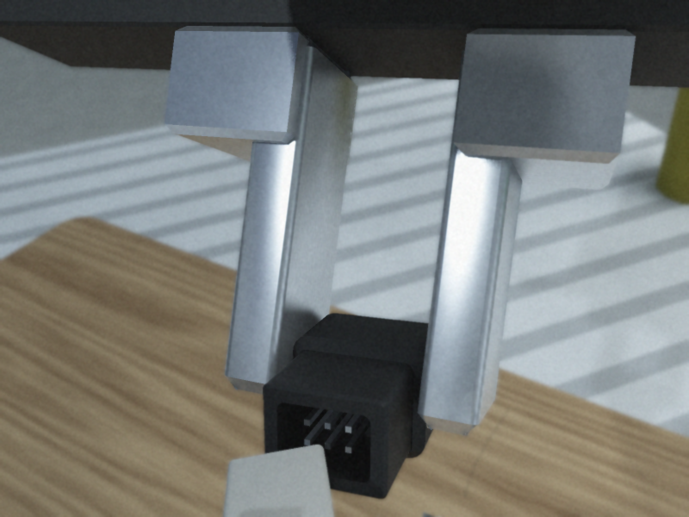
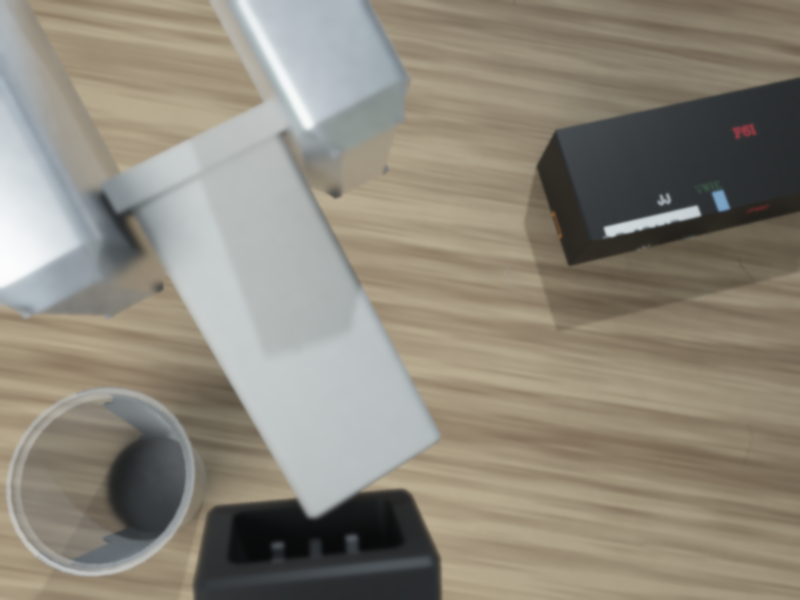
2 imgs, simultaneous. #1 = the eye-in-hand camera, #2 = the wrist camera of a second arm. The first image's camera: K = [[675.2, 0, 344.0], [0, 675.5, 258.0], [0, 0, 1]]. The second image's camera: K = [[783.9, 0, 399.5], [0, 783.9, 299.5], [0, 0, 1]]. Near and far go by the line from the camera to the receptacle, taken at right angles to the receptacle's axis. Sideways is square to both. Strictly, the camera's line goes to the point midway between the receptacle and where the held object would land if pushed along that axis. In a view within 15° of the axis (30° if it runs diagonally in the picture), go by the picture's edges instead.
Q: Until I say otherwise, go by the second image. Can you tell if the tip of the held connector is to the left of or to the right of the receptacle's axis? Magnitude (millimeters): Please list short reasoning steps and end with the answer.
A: Leading end at (367,466), receptacle at (314,528)
Gap along the axis ≈ 2.5 mm
Pushed straight in, it lands at (368,499)
Its miss has a component of 54.8 px to the right
Scale that way ≈ 14.53 px/mm
Offset = 54.8 / 14.53 = 3.8 mm
So: Right, 3.8 mm
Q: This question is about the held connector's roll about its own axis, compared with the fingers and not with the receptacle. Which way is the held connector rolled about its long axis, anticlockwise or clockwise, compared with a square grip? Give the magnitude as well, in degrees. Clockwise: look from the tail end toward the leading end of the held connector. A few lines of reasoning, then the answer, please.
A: Across its leading end, its midline runs from (303,505) to (428,427)
Square in the fingers, that would run from (302,502) to (431,430)
So it's rolled about 8° anticlockwise
So: Anticlockwise, 8°
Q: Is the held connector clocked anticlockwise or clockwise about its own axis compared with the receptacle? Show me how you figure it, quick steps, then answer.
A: Across its leading end, its midline runs from (303,505) to (428,427)
Matched to the receptacle, that would run from (302,502) to (431,430)
So it's rolled about 8° anticlockwise
So: Anticlockwise
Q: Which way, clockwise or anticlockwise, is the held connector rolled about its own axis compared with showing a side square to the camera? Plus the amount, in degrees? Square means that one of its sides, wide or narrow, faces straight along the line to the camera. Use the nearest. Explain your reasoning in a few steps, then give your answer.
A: Across its leading end, its midline runs from (303,505) to (428,427)
Square to the camera, that would run from (302,504) to (430,429)
So it's rolled about 4° anticlockwise
So: Anticlockwise, 4°
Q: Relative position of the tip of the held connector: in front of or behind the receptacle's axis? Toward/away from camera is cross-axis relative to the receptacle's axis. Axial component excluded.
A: Behind
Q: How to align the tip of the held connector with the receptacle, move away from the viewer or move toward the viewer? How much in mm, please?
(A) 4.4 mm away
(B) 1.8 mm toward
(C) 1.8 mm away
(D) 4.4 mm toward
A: D
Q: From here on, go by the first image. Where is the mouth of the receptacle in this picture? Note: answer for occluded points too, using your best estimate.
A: (322,442)
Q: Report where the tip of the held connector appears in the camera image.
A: (280,480)
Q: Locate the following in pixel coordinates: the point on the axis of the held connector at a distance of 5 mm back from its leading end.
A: (281,507)
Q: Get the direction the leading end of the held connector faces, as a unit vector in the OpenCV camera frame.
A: [-0.11, -0.25, 0.96]
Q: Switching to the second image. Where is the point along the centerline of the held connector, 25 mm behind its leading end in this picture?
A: (191,149)
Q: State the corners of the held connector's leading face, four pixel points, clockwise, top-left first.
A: (295,490), (414,417), (445,439), (311,523)
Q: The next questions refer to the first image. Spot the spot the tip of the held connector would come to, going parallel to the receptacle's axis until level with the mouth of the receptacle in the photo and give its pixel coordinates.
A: (289,469)
